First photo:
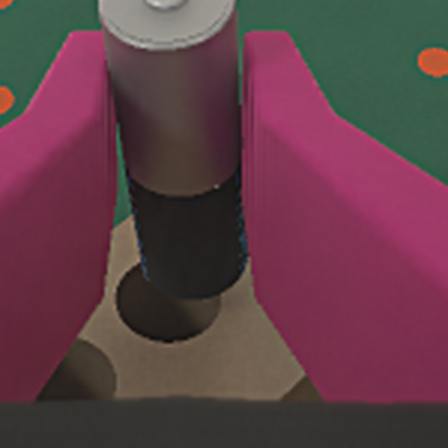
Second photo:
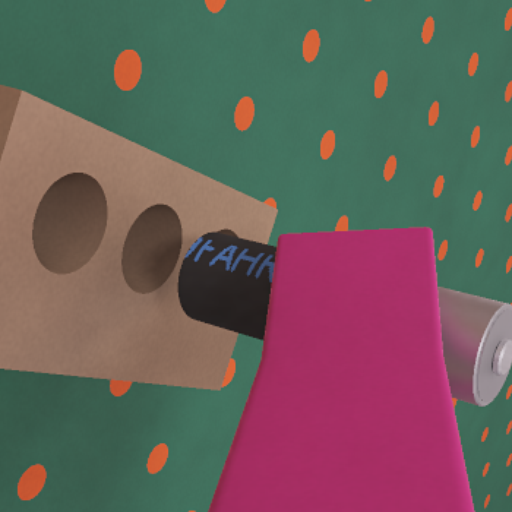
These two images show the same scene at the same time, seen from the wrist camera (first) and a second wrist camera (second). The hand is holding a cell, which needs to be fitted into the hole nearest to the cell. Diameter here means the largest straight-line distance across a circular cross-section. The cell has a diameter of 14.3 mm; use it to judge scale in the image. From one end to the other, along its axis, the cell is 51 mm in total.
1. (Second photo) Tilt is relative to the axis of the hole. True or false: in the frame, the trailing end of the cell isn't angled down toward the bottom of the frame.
True
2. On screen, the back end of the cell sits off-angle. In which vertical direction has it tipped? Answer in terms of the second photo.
Up
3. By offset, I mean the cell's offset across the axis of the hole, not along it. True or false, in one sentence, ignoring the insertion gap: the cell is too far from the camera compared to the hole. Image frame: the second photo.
True, it is too far from the camera.
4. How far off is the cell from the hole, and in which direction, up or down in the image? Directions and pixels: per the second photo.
1.4 mm down
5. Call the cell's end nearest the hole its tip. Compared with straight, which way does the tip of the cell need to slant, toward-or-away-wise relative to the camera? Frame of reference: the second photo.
Toward the camera
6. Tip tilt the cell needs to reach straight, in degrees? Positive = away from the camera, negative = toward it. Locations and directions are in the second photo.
-2.7°
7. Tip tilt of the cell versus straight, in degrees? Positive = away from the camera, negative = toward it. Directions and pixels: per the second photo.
+2.7°
